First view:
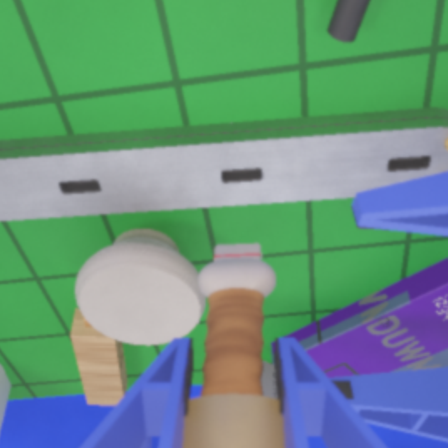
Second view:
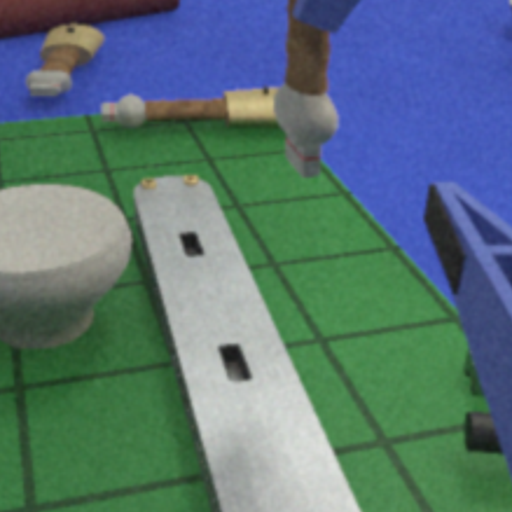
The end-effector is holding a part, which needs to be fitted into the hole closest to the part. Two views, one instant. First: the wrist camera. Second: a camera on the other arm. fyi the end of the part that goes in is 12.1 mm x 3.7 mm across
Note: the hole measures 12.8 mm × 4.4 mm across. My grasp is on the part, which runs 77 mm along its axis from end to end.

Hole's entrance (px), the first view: x=241, y=175
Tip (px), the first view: x=238, y=249
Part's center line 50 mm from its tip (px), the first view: x=230, y=410
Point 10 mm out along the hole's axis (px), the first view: x=242, y=195
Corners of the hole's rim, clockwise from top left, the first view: x=221, y=171, x=260, y=168, x=261, y=179, x=223, y=182
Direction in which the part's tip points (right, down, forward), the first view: [0.04, -0.83, 0.56]
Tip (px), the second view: x=301, y=166
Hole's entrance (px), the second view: x=234, y=362
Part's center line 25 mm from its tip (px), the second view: x=307, y=44
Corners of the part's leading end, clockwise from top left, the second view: x=285, y=156, x=301, y=155, x=319, y=176, x=302, y=178
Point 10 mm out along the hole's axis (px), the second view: x=235, y=326
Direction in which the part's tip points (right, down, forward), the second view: [0.01, 0.89, 0.45]
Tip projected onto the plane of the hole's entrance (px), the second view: x=290, y=353
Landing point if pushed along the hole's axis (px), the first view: x=236, y=140
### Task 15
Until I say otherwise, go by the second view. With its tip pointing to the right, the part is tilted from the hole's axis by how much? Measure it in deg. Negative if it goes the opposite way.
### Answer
1
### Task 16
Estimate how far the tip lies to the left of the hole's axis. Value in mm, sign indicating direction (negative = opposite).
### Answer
-13
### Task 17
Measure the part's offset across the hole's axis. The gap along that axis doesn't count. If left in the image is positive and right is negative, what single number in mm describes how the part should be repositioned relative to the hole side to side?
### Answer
+13 mm
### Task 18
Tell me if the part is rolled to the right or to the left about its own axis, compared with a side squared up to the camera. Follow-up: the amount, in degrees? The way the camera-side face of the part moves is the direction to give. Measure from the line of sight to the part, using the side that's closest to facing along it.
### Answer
Right, 19°
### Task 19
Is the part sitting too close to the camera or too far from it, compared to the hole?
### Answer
Too far
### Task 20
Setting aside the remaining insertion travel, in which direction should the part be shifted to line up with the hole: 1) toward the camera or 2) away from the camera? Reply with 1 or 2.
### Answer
1
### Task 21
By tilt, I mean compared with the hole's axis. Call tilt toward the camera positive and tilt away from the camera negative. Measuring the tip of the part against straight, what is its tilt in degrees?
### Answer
+2°
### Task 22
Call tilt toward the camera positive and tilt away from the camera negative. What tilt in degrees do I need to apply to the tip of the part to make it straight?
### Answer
-2°
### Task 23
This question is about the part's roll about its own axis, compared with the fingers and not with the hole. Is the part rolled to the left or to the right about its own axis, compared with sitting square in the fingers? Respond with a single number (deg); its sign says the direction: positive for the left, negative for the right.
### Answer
-5
